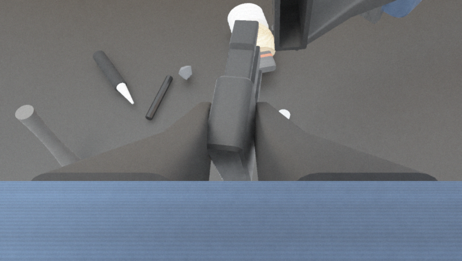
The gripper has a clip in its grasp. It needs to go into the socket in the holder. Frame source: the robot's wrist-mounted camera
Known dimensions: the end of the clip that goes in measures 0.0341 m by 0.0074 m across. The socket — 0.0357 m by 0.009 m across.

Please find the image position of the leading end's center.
(249, 50)

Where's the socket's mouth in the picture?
(292, 17)

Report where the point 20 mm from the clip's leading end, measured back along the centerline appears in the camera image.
(241, 101)

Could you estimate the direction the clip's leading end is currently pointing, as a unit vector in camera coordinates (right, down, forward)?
[0.16, -0.92, 0.36]

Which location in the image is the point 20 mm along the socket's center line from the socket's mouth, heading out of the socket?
(296, 64)

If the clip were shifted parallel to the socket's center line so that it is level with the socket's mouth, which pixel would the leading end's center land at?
(249, 19)

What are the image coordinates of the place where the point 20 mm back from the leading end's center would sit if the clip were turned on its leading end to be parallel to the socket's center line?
(250, 102)

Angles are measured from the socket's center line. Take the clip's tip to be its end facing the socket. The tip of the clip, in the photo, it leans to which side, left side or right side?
right

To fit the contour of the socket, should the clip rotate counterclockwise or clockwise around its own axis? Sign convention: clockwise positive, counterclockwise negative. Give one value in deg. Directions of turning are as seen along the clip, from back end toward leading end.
0

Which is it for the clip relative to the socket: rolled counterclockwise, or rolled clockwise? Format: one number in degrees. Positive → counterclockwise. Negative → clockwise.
0

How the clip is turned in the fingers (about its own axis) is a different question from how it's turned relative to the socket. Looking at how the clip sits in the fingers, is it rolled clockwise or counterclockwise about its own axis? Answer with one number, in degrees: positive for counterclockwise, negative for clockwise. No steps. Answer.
6
